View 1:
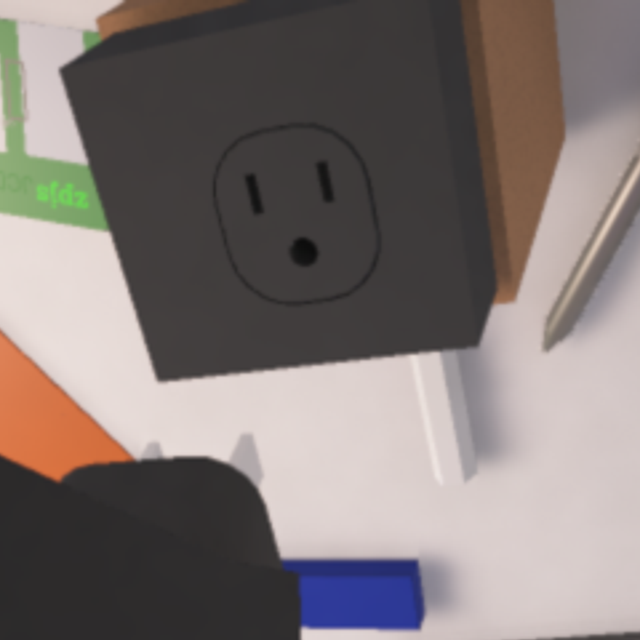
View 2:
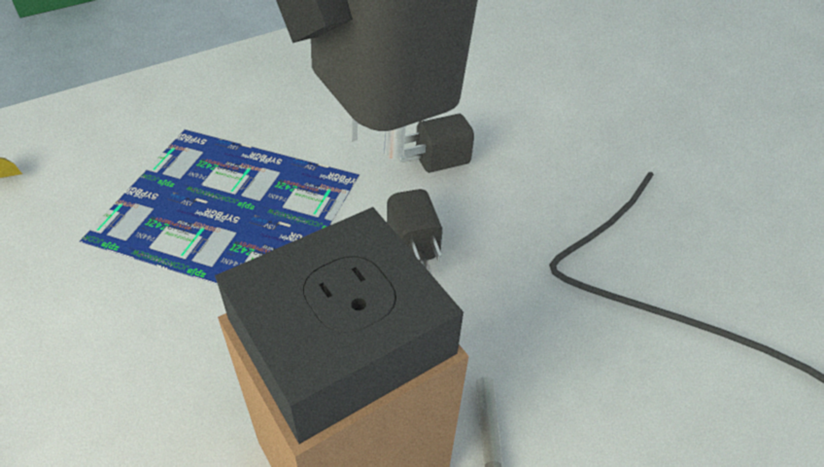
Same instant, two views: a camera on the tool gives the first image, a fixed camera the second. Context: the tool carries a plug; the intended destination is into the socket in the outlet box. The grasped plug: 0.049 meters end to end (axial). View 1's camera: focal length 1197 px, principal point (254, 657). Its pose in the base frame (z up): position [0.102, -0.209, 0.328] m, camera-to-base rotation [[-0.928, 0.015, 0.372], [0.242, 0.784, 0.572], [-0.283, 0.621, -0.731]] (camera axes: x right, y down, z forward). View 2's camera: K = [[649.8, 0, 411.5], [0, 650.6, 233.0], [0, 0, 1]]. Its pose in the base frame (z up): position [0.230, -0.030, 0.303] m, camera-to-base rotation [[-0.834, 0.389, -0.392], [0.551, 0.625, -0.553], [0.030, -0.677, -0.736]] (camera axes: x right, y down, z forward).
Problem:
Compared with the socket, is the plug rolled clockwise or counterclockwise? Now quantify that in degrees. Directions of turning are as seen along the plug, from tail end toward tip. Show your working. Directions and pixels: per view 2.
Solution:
Across its tip, its midline runs from (355, 148) to (405, 131)
Matched to the socket, that would run from (356, 148) to (405, 130)
So it's rolled about 1° clockwise
Answer: clockwise, 1 degree
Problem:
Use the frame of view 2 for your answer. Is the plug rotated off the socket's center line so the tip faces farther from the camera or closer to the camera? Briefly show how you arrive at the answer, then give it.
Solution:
If it were straight, the plug would be seen about 51° from end-on
It's seen about 49° from end-on
Its tail end leans 51 - 49 = 2° closer to the camera, so its tip points farther from the camera
Answer: farther
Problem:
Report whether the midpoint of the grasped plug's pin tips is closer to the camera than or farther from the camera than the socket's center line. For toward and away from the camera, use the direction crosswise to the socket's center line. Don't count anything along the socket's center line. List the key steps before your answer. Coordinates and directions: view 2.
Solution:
View 2: tip at (381, 139), socket at (349, 292)
View 1: tip at (216, 490), socket at (296, 218)
Let g be the gap along the axis, d the offset away from view 2's camera, and s the offset to the right in view 2
s ≈ 10.5 mm
In view 2 it looks 36.8 mm out along the axis: 0.61 g + 0.79 d - 0.03 s = 36.8
In view 1 it looks 32.7 mm out along the axis: 0.42 g - 0.86 d - 0.31 s = 32.7
Solving: g = 70.4 mm, d = -7.4 mm
Answer: closer
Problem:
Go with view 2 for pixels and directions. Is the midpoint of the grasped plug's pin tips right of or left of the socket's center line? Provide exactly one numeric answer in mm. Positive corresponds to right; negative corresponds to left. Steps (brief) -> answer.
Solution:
Tip at (381, 139), socket at (349, 292)
Gap along the axis ≈ 70.7 mm
Pushed straight in, it lands at (382, 309)
Its miss has a component of 31.9 px right
Scale that way ≈ 3.04 px/mm
Offset = 31.9 / 3.04 = 10.5 mm
Answer: 10.5
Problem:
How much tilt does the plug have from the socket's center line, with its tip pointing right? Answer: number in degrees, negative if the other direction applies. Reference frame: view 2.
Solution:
-3
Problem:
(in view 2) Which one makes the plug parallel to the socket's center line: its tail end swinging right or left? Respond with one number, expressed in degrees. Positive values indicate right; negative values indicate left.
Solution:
-3
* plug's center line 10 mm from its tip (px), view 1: (196, 535)
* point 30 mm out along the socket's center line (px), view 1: (245, 288)
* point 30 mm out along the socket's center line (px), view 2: (345, 231)
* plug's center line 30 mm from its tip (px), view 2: (388, 31)
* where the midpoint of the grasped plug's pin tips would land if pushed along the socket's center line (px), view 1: (340, 280)
